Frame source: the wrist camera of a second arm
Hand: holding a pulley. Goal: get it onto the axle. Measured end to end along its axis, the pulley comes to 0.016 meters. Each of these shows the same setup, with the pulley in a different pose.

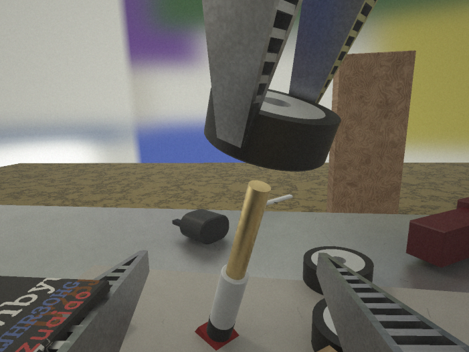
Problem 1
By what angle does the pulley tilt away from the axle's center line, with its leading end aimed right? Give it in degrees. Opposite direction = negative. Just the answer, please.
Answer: 0
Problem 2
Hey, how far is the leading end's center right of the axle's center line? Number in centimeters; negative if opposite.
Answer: -0.25
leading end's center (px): x=264, y=144
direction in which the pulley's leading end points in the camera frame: [-0.20, 0.85, 0.48]
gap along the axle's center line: 1.62 cm

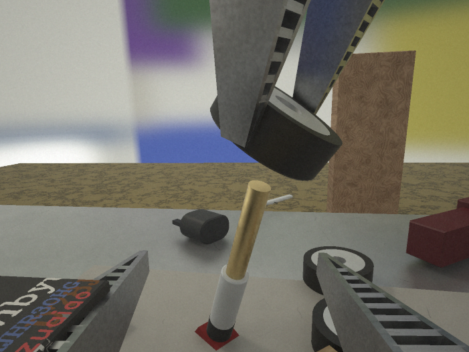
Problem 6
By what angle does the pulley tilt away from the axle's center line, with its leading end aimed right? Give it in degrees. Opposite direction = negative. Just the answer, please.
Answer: -19
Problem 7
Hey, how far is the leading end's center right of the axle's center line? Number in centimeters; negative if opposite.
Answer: -0.31
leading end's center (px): x=263, y=141
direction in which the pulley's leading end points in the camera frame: [-0.51, 0.73, 0.45]
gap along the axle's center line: 1.71 cm

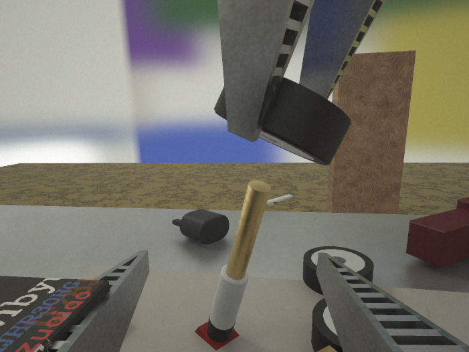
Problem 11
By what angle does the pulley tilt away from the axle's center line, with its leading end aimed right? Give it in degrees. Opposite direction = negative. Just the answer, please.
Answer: -11
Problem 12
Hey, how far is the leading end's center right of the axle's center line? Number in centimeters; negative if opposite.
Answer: -0.09
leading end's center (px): x=270, y=139
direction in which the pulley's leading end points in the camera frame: [-0.43, 0.89, 0.14]
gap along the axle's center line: 1.90 cm

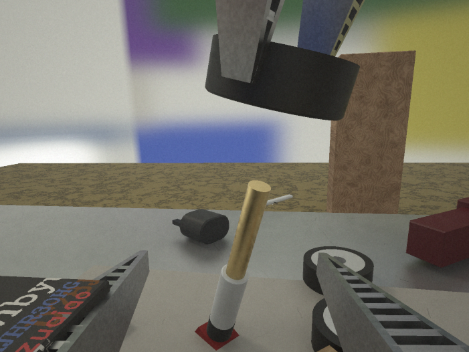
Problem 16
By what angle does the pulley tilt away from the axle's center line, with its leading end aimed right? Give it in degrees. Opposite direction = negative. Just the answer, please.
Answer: 2
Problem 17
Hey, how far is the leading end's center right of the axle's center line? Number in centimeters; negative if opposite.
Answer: -0.32
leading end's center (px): x=272, y=103
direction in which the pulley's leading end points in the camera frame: [-0.20, 0.91, 0.37]
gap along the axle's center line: 3.21 cm

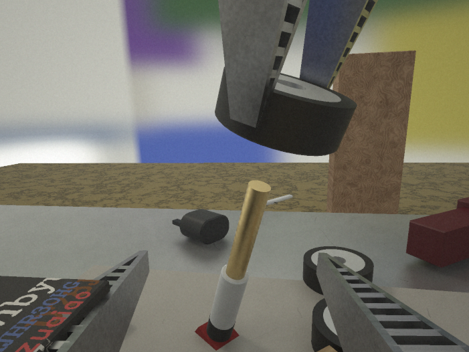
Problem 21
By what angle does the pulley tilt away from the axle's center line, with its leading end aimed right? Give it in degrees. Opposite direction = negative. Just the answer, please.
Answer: -2
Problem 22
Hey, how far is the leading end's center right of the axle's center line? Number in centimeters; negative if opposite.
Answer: 0.01
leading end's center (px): x=276, y=128
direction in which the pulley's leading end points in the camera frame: [-0.24, 0.84, 0.49]
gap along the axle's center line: 2.28 cm

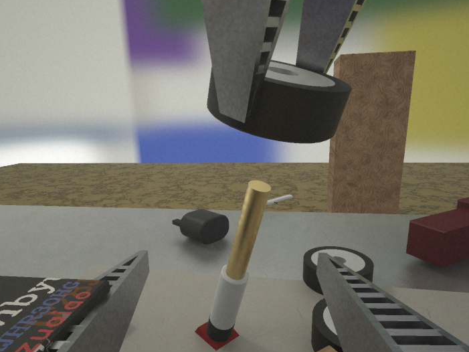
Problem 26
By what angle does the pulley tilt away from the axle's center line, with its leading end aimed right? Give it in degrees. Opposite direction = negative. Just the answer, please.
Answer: 1
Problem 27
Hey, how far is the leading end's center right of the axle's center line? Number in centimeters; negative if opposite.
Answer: -0.28
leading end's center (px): x=270, y=117
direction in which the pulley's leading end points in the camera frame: [-0.18, 0.84, 0.51]
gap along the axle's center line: 2.63 cm

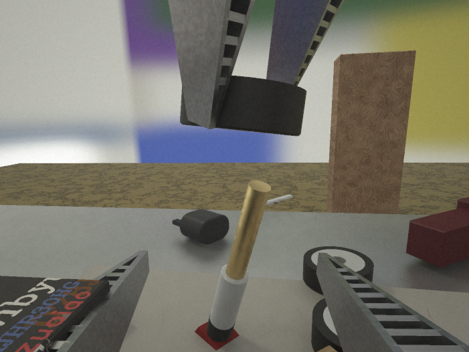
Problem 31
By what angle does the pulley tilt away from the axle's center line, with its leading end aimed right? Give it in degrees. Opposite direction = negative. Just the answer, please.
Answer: 8
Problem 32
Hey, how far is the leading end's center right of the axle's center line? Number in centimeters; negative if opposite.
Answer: -1.25
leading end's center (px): x=240, y=130
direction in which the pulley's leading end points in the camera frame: [-0.10, 0.98, 0.20]
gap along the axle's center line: 1.77 cm

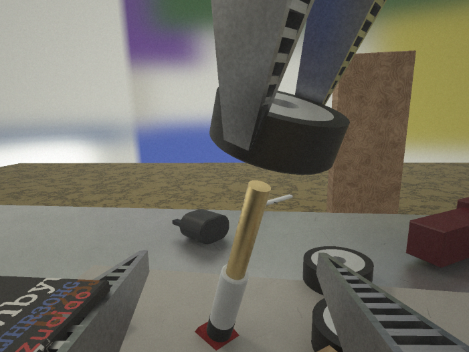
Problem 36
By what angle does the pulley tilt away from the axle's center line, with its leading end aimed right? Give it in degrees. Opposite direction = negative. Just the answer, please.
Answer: 0
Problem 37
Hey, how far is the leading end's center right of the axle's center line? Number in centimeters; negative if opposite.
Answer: 0.00
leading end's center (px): x=270, y=146
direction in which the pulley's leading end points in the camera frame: [-0.20, 0.85, 0.48]
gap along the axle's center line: 1.67 cm
